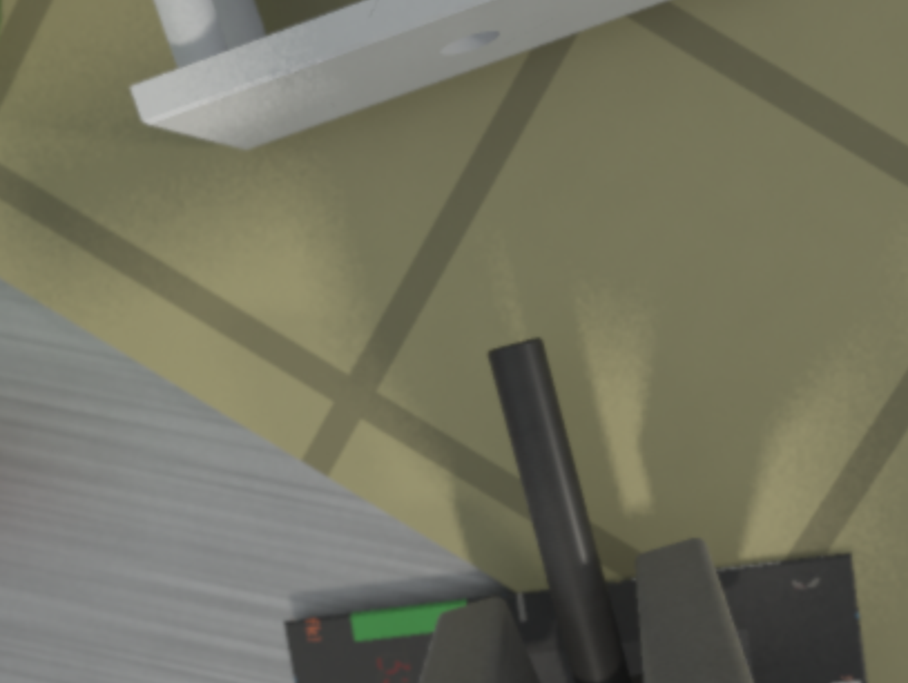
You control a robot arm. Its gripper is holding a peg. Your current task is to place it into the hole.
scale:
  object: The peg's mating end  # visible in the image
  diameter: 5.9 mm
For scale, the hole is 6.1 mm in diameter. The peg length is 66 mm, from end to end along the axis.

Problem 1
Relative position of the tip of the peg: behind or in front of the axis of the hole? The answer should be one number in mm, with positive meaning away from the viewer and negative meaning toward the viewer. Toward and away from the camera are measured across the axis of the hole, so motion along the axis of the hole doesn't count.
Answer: 1.4
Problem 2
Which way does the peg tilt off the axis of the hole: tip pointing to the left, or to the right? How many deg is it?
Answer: 3° right
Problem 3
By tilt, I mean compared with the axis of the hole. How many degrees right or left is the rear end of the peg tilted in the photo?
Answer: 3° left.
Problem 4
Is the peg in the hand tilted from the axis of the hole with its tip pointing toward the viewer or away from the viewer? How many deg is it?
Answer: 1° toward
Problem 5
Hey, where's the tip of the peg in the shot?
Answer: (514, 343)
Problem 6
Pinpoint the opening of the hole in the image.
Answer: (470, 43)
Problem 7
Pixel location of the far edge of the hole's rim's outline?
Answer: (472, 49)
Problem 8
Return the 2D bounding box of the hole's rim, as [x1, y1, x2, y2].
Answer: [440, 31, 500, 54]
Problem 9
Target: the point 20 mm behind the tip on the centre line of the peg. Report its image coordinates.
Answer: (563, 531)
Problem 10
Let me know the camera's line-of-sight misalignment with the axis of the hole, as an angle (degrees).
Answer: 77
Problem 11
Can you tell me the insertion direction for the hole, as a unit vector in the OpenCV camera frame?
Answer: [-0.31, -0.95, -0.11]
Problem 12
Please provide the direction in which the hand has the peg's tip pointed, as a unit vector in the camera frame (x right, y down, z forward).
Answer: [-0.25, -0.96, -0.11]
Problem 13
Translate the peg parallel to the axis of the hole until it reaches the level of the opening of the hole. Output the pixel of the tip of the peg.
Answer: (421, 62)
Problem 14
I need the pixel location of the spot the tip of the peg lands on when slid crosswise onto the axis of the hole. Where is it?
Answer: (562, 327)
